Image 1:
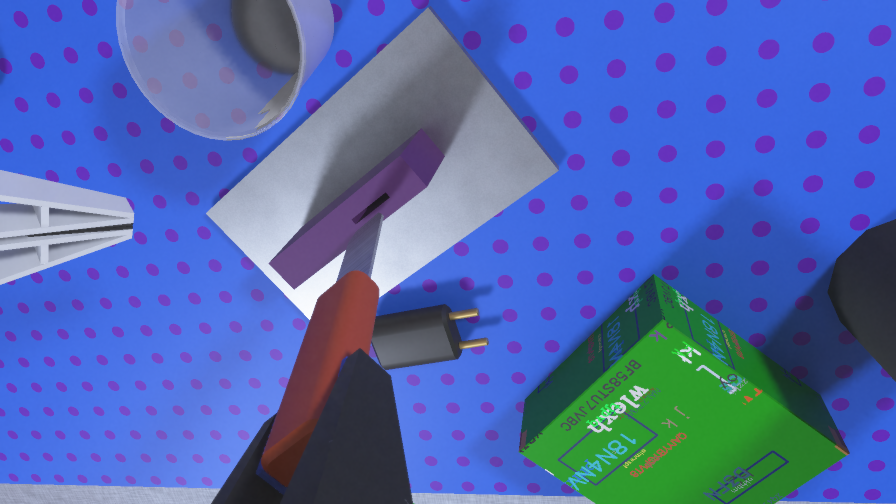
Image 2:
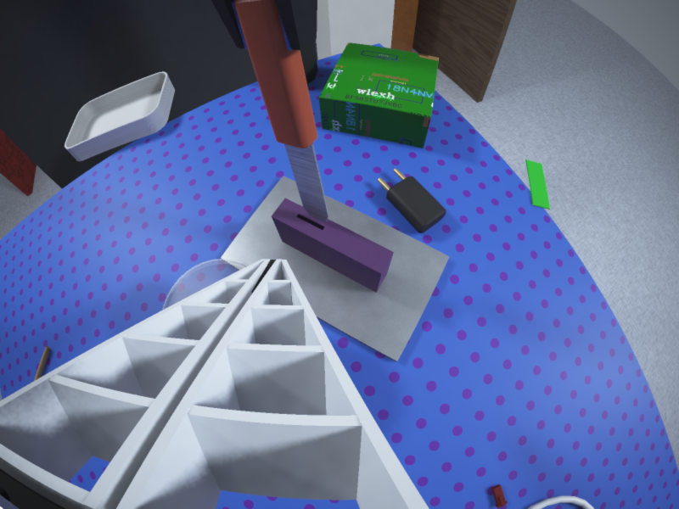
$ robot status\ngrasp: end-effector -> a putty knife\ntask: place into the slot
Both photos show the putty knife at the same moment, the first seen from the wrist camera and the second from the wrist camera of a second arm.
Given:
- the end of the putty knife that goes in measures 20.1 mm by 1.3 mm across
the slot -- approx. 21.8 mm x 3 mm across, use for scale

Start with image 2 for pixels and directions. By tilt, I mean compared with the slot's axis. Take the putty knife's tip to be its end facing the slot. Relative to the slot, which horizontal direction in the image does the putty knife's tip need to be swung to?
Left
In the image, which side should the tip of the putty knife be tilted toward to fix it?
Left
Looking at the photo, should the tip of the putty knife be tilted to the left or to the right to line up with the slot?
To the left.
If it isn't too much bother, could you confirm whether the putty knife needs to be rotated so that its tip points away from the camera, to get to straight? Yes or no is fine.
Yes
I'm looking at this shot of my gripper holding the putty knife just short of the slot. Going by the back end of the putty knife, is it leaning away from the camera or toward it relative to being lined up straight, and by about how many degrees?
Away from the camera, 10°
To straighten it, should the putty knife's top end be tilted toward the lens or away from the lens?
Toward the lens, 10 degrees.
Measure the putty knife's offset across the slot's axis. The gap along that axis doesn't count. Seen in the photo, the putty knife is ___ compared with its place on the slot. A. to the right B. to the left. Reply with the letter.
A
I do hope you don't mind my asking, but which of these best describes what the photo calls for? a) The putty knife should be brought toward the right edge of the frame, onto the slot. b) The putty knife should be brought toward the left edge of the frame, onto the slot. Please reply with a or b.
b
